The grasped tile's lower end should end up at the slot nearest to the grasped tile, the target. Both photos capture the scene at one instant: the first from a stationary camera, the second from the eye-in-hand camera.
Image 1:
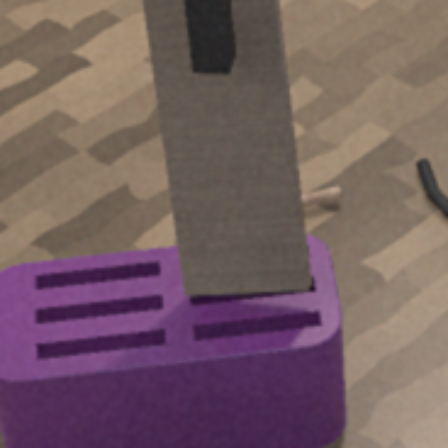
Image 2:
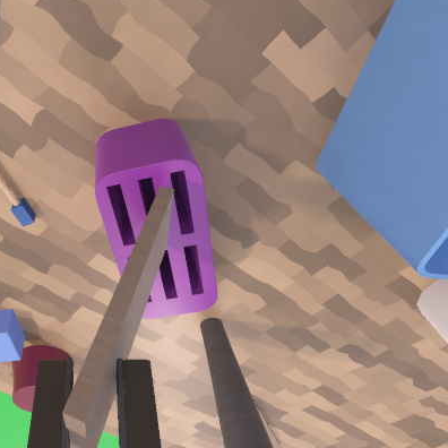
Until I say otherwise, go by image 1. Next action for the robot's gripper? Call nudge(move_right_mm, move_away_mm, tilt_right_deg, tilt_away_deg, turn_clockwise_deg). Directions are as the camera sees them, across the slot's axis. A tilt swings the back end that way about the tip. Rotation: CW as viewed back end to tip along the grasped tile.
nudge(1.3, 4.5, 2, -24, -14)
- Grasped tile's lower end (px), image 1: (248, 289)
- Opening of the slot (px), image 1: (252, 291)
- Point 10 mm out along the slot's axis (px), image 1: (250, 266)
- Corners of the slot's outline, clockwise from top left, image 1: (189, 290), (313, 276), (316, 291), (190, 306)
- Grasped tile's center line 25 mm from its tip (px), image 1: (237, 208)
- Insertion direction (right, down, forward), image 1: [0.03, 0.73, 0.68]
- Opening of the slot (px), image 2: (152, 210)
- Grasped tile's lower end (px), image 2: (163, 217)
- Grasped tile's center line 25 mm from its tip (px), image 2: (148, 258)
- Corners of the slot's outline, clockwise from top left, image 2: (137, 180), (151, 177), (165, 238), (152, 240)
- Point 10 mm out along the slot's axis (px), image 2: (154, 224)
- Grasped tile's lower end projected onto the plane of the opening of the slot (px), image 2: (161, 211)
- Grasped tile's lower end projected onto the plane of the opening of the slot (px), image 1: (249, 302)
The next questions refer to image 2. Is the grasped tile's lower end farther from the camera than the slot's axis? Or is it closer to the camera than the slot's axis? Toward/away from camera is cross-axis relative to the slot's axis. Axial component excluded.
Farther
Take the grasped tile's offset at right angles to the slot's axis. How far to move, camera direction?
1.4 mm toward the camera.
